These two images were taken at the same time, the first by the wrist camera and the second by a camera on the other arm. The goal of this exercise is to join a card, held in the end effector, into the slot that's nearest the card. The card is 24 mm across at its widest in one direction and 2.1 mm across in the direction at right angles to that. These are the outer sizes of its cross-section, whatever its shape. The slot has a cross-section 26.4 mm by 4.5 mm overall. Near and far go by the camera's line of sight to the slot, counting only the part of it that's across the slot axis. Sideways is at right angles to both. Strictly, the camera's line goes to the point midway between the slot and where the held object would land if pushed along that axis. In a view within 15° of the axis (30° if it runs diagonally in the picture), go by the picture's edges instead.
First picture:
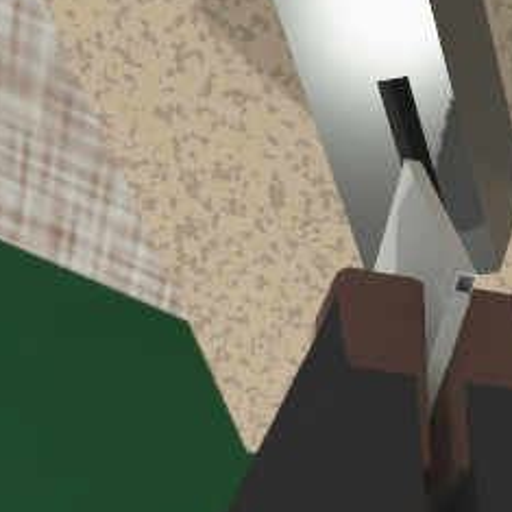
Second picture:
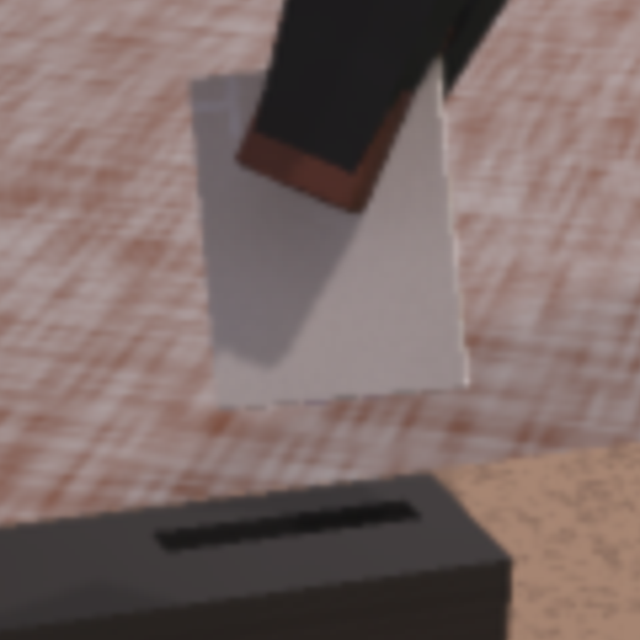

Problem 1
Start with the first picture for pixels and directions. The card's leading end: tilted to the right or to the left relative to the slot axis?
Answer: Left
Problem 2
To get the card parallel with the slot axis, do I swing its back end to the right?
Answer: No
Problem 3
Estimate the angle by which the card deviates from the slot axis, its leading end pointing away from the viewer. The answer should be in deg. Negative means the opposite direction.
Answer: 16
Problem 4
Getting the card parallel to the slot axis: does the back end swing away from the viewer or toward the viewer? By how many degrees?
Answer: 16 degrees away
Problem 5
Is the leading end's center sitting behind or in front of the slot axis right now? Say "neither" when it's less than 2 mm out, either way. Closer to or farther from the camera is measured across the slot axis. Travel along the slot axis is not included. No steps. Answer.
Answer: Behind
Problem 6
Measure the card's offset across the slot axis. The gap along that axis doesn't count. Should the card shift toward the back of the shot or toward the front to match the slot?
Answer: Toward the front
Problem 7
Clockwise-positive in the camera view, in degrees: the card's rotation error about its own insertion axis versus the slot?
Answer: 31°
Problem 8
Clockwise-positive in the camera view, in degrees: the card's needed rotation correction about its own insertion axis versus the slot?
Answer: -31°
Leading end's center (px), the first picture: (388, 244)
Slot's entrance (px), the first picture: (417, 167)
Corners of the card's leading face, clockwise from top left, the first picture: (404, 158), (420, 161), (374, 323), (359, 321)
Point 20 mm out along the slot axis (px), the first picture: (379, 238)
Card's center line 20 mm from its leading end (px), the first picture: (415, 318)
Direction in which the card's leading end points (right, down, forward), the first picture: [-0.17, -0.49, 0.86]
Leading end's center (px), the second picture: (342, 399)
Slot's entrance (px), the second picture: (287, 525)
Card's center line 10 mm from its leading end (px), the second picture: (333, 295)
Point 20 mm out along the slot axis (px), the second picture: (296, 334)
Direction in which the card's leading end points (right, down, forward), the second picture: [0.09, 1.00, -0.03]
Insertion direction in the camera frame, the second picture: [-0.06, 0.93, 0.37]
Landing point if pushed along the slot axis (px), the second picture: (336, 527)
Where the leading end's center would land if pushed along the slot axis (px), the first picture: (413, 196)
